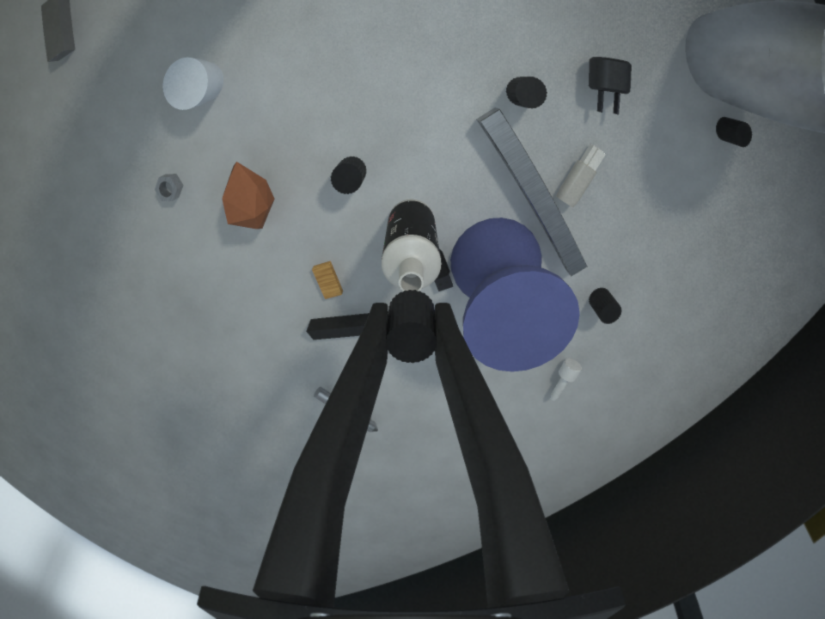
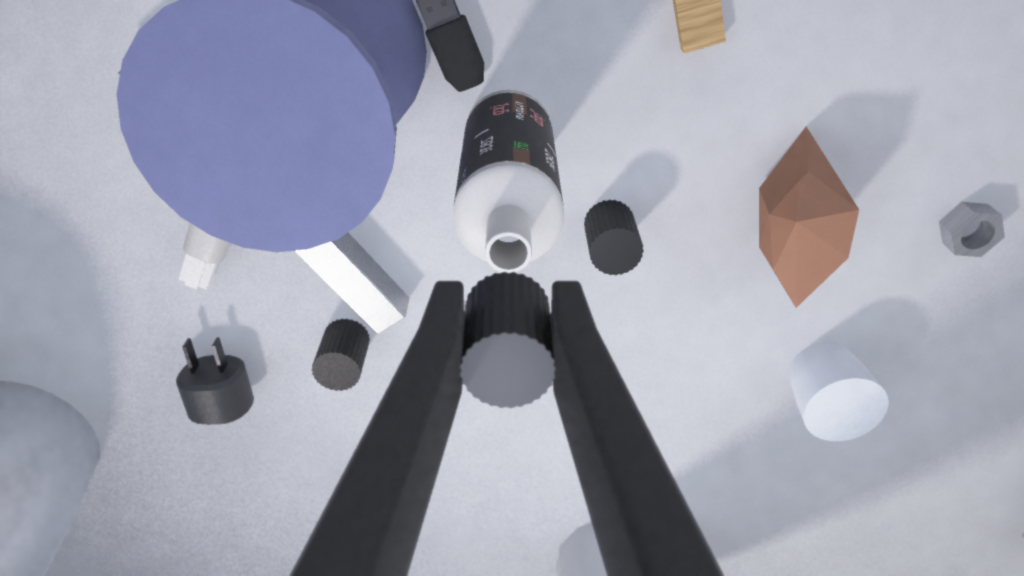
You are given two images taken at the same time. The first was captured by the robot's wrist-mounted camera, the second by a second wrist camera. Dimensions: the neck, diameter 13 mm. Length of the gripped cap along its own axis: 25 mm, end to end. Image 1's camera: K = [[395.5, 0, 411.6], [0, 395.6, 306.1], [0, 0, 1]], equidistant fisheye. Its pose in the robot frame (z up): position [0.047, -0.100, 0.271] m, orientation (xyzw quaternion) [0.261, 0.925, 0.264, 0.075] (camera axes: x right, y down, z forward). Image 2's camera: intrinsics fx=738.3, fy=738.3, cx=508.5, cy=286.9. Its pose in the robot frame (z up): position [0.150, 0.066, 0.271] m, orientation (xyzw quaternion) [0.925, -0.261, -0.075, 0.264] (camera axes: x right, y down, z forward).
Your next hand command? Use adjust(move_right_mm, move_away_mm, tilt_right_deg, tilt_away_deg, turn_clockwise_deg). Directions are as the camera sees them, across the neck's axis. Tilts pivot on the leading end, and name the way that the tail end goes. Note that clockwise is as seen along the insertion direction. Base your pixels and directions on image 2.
adjust(0.3, -0.7, 0, 0, 0)
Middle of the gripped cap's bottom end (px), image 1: x=411, y=309
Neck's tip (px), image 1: x=411, y=283
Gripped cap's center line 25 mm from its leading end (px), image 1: x=411, y=343
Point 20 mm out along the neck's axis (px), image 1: x=411, y=303
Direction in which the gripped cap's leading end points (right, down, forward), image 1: [0.01, -0.53, 0.85]
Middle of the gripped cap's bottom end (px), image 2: x=507, y=307
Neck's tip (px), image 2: x=508, y=253
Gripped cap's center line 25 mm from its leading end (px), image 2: x=507, y=371
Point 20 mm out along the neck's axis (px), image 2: x=508, y=292
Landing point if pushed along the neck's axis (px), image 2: x=507, y=255
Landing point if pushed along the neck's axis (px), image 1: x=411, y=282
